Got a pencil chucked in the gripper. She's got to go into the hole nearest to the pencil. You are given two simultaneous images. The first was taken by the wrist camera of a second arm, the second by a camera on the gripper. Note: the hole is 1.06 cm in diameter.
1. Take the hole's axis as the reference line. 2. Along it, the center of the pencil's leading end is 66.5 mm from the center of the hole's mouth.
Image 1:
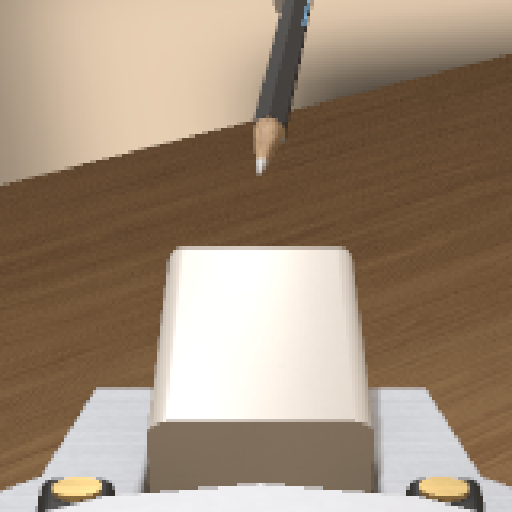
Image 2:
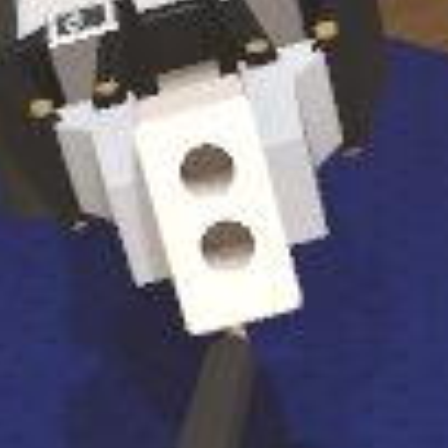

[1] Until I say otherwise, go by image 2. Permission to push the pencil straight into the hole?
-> No. Tilt the pencil's rear end 7 degrees right, pivoting on its leading end. Shift the pencil 3.0 mm down in the image. Then guide it straight in.
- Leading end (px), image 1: (259, 174)
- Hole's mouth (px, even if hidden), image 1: (258, 417)
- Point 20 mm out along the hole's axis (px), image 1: (258, 333)
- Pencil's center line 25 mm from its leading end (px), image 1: (273, 112)
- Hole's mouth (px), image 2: (227, 246)
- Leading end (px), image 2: (239, 324)
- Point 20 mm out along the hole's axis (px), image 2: (232, 271)
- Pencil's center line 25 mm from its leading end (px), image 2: (228, 371)
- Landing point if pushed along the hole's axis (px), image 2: (223, 231)
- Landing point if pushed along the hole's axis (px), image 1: (259, 398)
